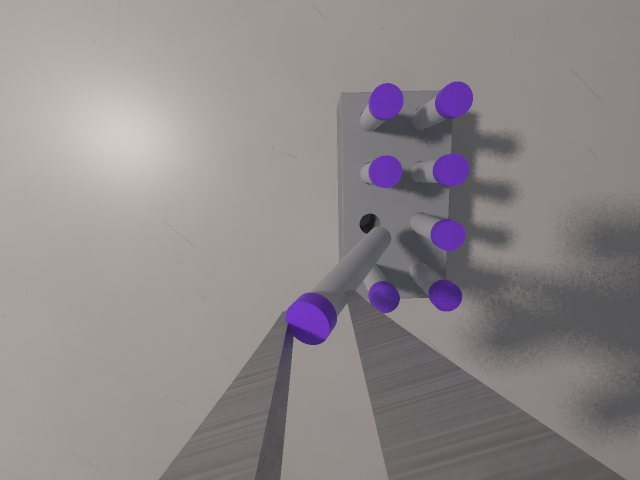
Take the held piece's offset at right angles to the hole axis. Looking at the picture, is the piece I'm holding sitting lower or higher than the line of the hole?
lower
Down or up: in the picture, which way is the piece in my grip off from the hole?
down
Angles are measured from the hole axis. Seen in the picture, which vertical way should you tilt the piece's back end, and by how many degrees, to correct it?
Up, 8°
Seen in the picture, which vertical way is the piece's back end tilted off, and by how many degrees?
Down, 8°
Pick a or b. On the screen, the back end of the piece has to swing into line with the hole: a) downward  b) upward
b
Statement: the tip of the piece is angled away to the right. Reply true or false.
true
